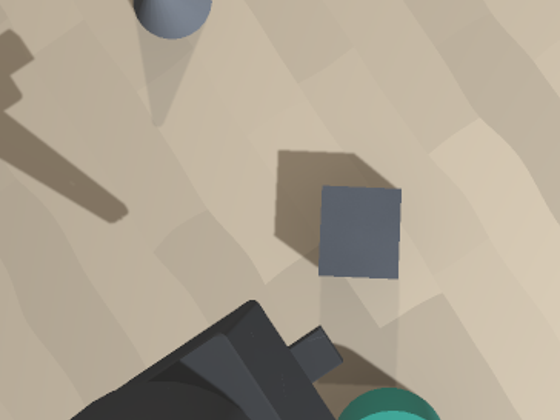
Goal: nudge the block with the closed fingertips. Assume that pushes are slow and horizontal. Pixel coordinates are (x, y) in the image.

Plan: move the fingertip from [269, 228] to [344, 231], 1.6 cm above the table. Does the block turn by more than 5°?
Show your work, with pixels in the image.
In the image, it goes mostly right.
The center of mass is at [359, 230].
The push's line passes through the center of mass.
Pushing right, through the center of mass, slides it with almost no turn.
Answer: No
